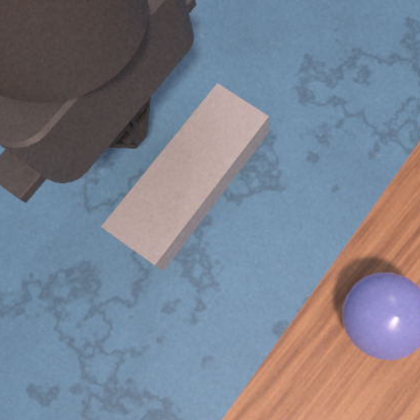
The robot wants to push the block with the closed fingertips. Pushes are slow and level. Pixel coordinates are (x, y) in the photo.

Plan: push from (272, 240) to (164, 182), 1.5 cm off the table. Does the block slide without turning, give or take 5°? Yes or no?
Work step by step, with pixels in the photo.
In the photo, it goes mostly left.
The center of mass is at (190, 176).
The push's line passes below the center of mass.
Pushing left, below the center of mass, turns it clockwise.
Answer: No
